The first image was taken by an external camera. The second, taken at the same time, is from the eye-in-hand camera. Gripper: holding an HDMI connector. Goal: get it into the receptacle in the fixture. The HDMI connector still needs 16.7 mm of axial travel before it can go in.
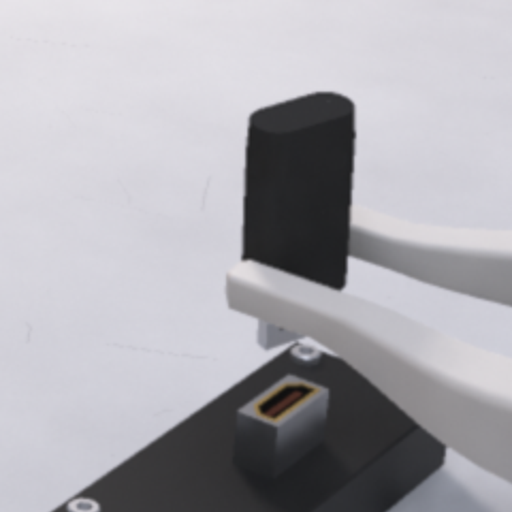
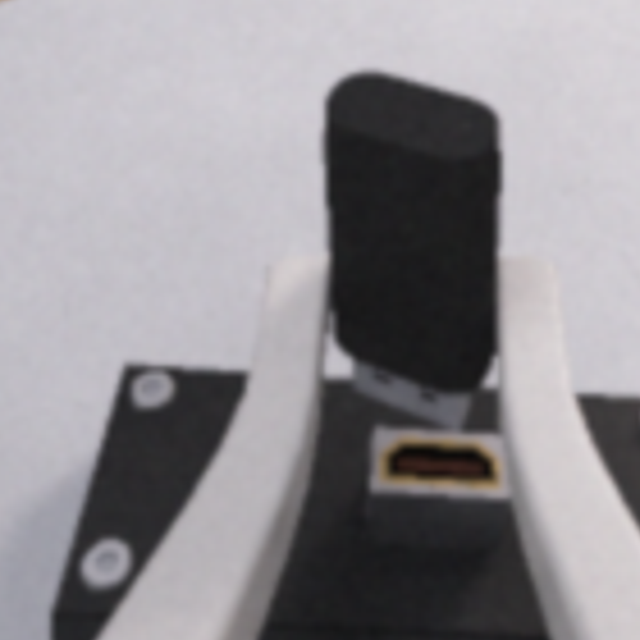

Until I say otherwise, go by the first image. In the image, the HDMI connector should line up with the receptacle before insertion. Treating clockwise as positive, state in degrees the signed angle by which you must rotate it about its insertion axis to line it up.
-23°
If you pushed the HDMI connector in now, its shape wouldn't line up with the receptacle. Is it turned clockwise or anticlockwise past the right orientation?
It's turned clockwise past it.
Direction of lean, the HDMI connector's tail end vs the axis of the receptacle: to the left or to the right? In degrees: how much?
left, 3°
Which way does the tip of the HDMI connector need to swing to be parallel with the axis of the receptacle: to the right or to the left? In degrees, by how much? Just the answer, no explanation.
left, 3°
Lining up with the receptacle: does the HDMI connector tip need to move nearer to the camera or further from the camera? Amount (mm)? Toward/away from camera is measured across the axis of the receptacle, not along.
further, 5.9 mm
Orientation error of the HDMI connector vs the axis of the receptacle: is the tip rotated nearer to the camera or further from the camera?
further
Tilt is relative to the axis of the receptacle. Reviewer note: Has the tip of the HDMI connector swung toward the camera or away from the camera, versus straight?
The tip has swung 5° away from the camera.
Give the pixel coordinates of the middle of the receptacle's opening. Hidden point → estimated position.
(283, 400)
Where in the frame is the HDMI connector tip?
(291, 334)
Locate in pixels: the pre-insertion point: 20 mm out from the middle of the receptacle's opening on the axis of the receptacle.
(294, 303)
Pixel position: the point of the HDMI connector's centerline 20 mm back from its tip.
(296, 237)
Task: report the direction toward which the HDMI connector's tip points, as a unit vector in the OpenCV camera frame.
[0.04, 0.85, 0.52]
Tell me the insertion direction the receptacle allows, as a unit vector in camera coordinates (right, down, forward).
[-0.02, 0.89, 0.45]
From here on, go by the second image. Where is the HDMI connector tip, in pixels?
(413, 395)
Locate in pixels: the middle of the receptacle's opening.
(440, 462)
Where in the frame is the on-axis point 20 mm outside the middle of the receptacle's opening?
(457, 359)
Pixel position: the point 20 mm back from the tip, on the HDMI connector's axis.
(412, 279)
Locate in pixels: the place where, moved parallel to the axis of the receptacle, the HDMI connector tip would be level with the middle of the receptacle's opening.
(400, 481)
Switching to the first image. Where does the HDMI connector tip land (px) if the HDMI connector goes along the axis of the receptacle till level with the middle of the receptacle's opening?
(282, 416)
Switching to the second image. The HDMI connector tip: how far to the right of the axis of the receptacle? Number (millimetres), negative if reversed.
-4.8
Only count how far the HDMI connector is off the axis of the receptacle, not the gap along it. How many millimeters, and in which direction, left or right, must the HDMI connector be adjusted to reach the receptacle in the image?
4.8 mm, right
